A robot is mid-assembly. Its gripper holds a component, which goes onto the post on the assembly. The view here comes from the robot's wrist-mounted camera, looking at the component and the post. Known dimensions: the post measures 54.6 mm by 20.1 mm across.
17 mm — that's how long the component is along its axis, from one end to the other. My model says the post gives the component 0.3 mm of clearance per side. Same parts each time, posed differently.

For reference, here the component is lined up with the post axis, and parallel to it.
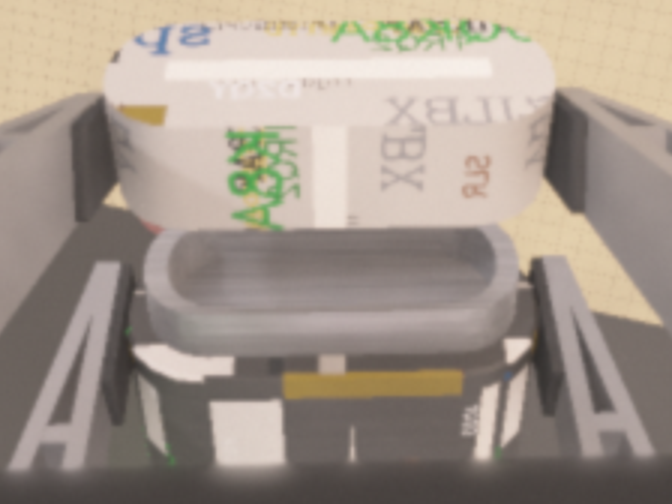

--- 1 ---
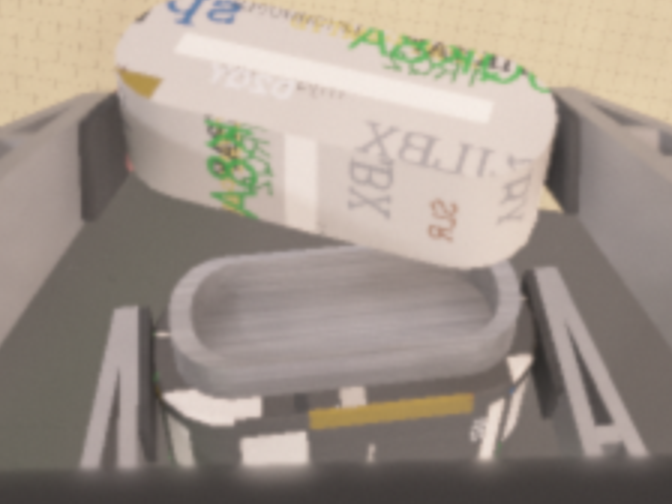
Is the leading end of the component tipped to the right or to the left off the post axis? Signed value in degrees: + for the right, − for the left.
0

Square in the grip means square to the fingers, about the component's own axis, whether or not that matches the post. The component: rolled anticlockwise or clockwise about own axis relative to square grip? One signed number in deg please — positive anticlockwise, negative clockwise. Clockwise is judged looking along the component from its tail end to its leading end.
-18

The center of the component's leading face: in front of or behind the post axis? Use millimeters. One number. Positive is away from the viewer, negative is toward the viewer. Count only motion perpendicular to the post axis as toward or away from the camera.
1.2

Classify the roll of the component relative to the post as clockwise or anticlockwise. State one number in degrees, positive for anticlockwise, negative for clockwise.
-24

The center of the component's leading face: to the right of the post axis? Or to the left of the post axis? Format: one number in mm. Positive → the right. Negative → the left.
-2.8

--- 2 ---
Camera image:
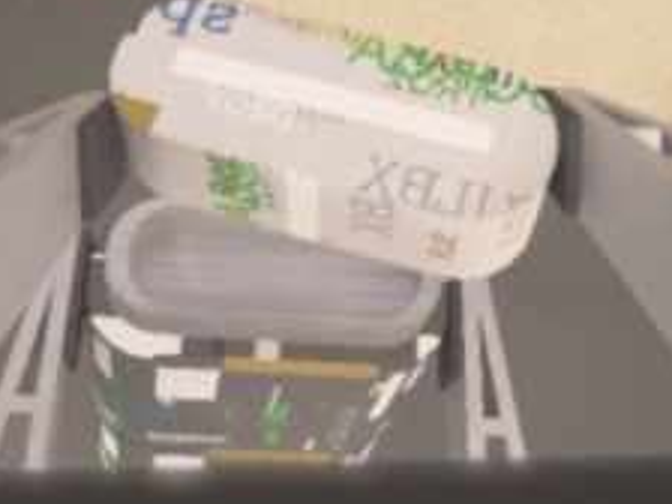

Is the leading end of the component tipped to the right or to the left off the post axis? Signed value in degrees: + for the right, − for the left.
8

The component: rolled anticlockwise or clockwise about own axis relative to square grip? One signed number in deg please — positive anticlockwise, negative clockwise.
-18

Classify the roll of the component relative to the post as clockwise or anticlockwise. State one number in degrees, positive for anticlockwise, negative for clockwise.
-16

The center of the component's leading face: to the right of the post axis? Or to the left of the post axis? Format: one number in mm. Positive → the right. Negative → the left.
3.9

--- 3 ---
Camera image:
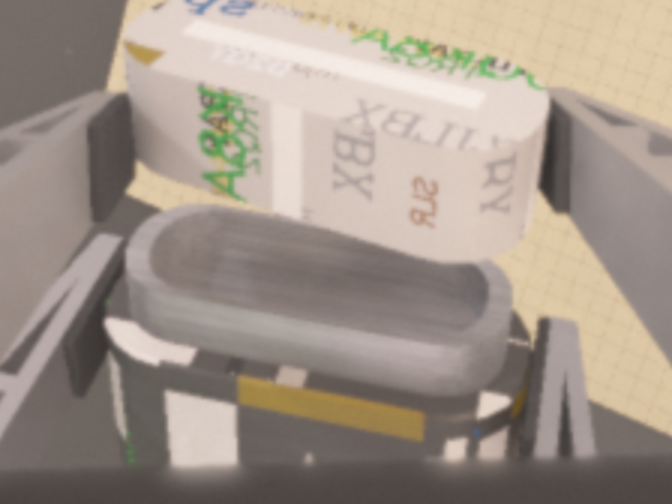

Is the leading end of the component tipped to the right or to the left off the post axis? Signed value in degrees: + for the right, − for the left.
0

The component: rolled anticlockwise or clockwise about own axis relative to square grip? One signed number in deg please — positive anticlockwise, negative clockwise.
-26

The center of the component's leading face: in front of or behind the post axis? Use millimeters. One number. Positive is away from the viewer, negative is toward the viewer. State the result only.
4.8

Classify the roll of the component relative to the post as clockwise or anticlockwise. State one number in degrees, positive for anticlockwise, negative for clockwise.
-11

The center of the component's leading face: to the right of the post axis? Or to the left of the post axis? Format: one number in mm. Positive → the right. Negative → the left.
1.1

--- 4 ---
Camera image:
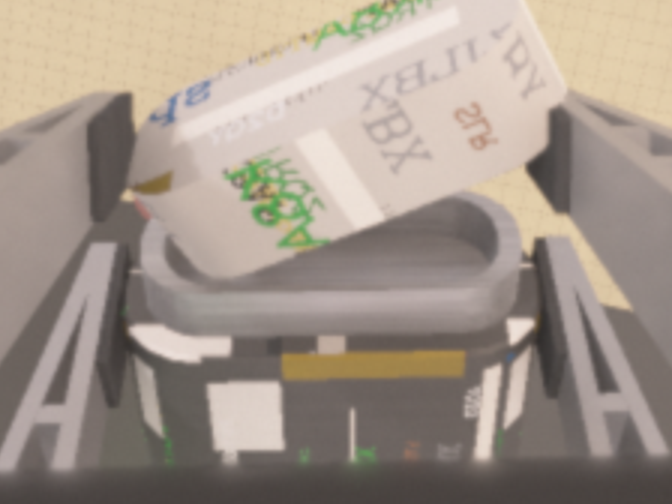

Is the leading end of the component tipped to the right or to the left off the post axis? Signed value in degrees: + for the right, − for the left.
27

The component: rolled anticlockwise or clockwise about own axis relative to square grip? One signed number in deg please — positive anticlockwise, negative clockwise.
0

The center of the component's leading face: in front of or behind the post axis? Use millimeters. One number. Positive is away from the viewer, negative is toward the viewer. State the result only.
0.3

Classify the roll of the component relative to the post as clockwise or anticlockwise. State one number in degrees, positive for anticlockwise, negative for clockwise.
0

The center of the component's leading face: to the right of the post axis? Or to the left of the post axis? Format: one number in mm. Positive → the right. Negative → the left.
5.4
